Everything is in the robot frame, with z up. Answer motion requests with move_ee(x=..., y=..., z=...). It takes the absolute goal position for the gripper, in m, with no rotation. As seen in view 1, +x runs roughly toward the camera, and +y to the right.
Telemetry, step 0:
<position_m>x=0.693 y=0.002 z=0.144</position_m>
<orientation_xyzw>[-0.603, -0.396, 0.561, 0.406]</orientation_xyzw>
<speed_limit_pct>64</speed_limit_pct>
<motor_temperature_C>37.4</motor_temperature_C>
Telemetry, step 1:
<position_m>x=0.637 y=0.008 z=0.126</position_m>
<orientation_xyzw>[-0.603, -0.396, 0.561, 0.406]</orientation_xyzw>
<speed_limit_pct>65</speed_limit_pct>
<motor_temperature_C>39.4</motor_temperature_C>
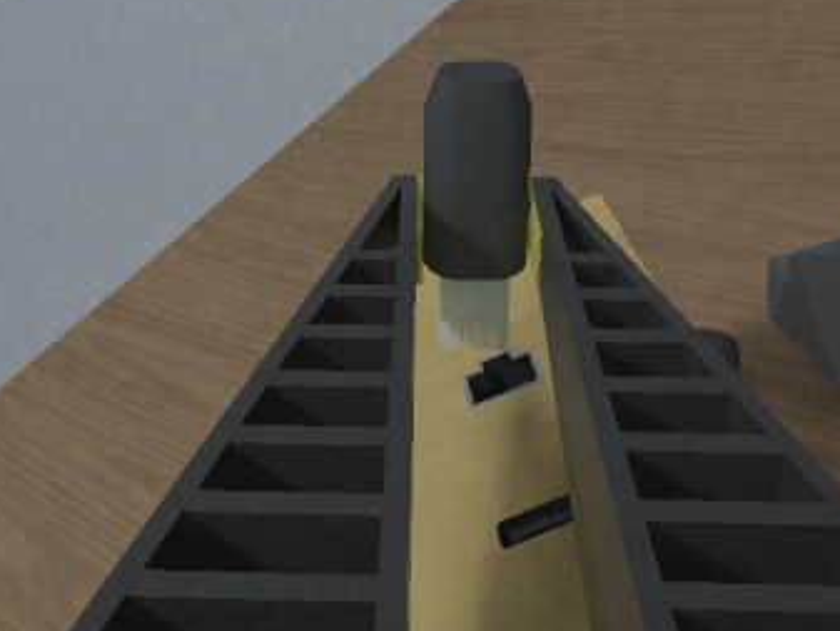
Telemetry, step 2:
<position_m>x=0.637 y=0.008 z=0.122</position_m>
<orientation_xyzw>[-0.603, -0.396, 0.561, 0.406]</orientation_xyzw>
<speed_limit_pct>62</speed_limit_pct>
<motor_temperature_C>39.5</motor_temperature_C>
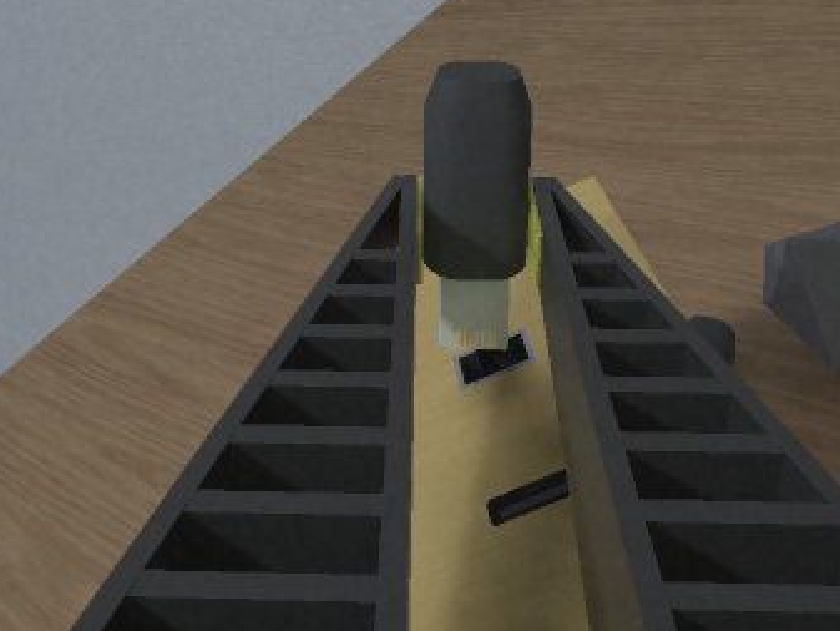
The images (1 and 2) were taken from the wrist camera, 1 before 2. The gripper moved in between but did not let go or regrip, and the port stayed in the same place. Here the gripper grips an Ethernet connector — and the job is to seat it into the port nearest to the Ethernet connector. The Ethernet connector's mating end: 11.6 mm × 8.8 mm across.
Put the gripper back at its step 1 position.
move_ee(x=0.637, y=0.008, z=0.126)
